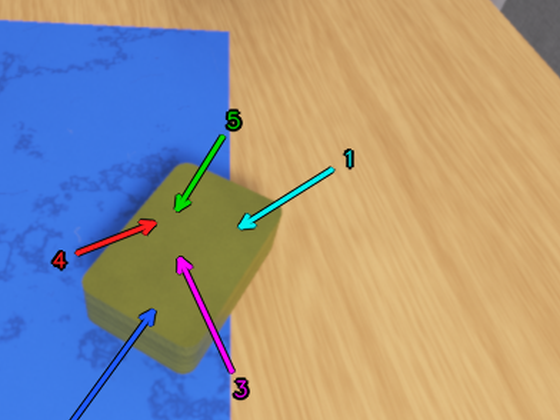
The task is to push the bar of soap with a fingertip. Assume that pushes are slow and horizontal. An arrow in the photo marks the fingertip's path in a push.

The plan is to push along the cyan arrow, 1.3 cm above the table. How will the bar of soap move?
It slides along with almost no turn.
